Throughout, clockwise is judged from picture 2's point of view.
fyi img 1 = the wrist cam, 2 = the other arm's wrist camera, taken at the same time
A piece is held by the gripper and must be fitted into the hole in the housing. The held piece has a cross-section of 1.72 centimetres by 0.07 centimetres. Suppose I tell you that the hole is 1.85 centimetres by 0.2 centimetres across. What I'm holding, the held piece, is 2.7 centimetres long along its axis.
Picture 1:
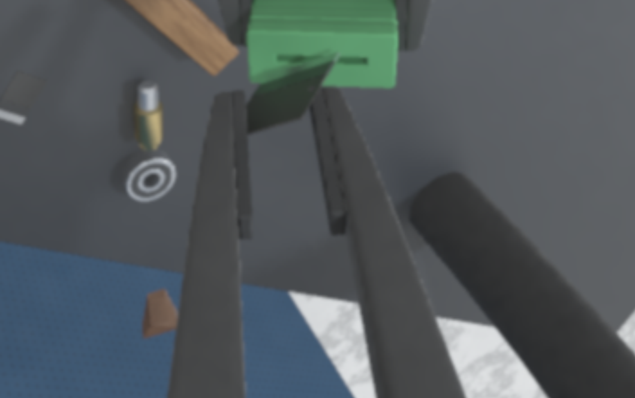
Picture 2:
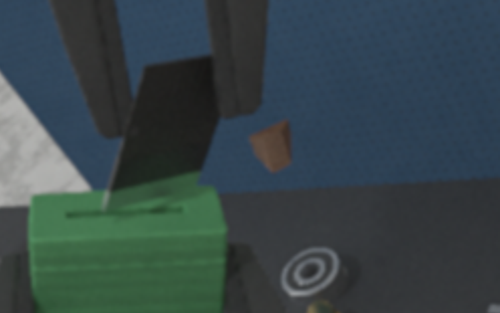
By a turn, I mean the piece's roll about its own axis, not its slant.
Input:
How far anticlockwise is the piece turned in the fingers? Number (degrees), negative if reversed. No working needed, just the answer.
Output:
25

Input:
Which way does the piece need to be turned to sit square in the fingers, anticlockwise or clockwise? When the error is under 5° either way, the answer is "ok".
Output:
Clockwise
